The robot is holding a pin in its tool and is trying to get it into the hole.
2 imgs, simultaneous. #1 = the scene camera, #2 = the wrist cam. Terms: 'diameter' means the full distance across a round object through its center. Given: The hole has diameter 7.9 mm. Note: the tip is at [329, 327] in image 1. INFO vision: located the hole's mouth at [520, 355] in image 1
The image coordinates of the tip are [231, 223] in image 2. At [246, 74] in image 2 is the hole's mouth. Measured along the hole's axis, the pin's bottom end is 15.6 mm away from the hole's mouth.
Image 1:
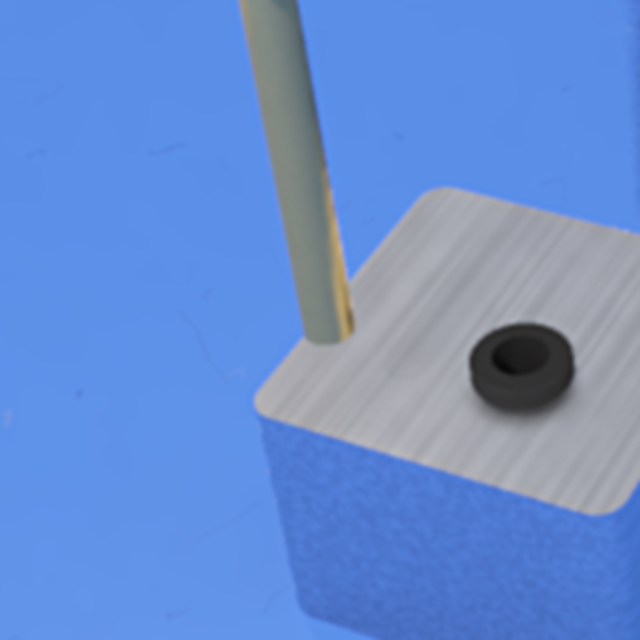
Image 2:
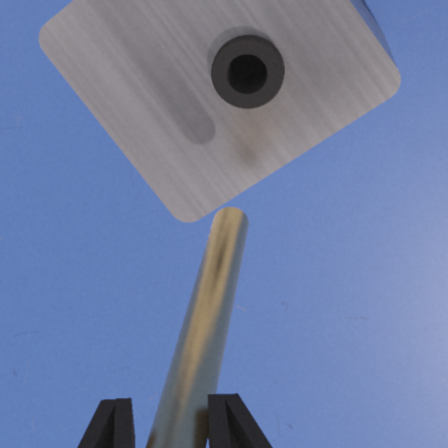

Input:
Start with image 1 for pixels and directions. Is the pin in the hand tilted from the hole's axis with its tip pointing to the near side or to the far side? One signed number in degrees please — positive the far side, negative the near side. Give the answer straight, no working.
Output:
0
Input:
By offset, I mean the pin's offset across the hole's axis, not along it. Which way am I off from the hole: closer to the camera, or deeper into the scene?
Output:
Closer to the camera.
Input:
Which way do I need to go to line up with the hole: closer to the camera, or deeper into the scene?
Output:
Deeper into the scene.
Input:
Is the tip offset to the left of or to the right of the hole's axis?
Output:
left
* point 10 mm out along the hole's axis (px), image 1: [513, 298]
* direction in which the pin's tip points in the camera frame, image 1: [0.07, 0.79, 0.61]
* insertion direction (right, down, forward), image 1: [0.07, 0.79, 0.61]
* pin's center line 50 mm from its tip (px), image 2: [192, 380]
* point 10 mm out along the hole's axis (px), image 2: [242, 87]
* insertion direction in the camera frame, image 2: [0.20, -0.35, 0.91]
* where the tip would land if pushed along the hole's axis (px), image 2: [238, 192]
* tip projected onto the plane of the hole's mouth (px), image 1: [346, 417]
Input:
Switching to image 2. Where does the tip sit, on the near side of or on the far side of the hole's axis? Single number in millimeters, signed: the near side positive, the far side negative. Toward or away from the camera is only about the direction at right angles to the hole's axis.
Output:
-24.3
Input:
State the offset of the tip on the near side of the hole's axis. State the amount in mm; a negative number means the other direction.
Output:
-24.3
